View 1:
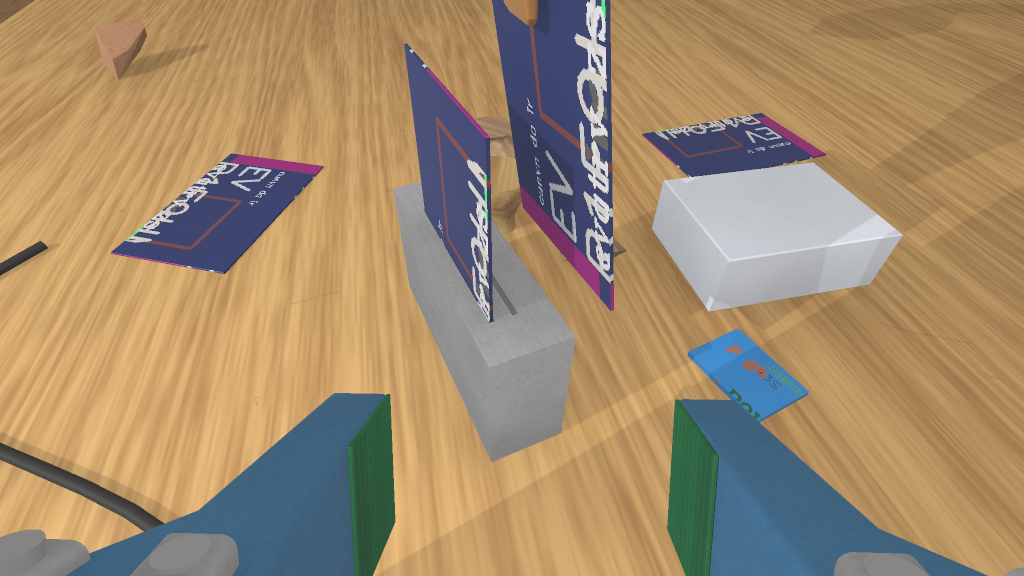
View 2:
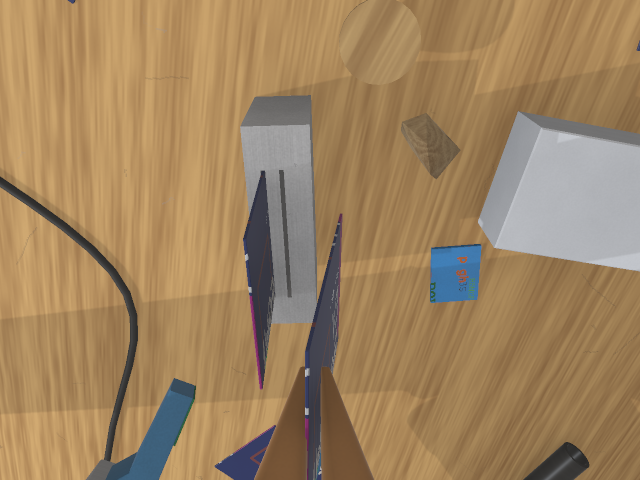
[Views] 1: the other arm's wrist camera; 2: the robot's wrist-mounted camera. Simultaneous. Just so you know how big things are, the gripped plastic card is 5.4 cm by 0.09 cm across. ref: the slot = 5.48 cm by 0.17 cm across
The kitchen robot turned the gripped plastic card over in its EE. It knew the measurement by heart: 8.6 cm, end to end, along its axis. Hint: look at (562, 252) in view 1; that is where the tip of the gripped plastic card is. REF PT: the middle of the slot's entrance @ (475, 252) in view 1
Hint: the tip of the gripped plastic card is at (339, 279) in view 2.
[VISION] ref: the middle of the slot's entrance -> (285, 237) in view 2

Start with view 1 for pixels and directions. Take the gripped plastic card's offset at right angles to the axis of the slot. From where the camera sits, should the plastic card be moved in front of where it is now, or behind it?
behind
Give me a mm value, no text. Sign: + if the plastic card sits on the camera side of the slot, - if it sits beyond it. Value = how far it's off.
5
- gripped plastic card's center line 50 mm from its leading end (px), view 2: (324, 356)
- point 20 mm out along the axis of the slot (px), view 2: (282, 264)
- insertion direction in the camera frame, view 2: [-0.01, -0.47, 0.88]
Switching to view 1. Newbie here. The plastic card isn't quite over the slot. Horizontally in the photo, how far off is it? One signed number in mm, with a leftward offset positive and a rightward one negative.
-25 mm
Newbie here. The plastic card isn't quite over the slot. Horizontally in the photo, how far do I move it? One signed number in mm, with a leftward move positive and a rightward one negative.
+25 mm
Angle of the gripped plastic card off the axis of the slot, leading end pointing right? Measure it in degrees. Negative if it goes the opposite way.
8.8
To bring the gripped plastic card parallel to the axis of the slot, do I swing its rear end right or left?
right
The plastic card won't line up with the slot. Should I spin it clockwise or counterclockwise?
Spin it 2.1° counterclockwise.
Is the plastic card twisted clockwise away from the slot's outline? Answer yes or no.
Yes
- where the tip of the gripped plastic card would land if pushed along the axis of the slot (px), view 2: (338, 271)
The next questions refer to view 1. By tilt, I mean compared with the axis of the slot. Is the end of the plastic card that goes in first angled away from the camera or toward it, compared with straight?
toward
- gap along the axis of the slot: 5 mm
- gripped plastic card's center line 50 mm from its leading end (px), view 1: (545, 73)
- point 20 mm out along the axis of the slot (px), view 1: (473, 195)
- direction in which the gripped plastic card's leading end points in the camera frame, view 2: [0.12, -0.39, 0.91]
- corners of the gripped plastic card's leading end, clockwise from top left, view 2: (340, 216), (342, 216), (338, 335), (336, 335)
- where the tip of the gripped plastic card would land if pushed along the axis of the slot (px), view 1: (560, 266)
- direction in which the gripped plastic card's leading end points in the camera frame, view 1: [0.14, 0.74, 0.66]
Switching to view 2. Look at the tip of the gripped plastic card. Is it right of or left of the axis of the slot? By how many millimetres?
right, 21 mm
